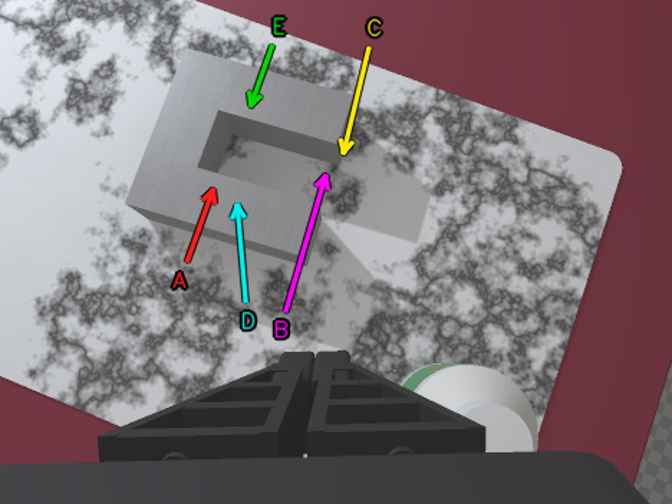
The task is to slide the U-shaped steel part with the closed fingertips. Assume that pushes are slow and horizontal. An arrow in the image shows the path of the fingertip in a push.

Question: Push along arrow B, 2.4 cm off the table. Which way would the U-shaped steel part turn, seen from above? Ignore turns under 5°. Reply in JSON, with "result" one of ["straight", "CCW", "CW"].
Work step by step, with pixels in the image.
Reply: The push goes from (285, 310) to (325, 175).
In the image, it goes mostly up.
The center of mass is at (238, 156). Projected to the push's height, it's at (236, 152).
The push's line passes right of the center of mass.
Pushing up, right of the center of mass, turns it counterclockwise.
Answer: {"result": "CCW"}
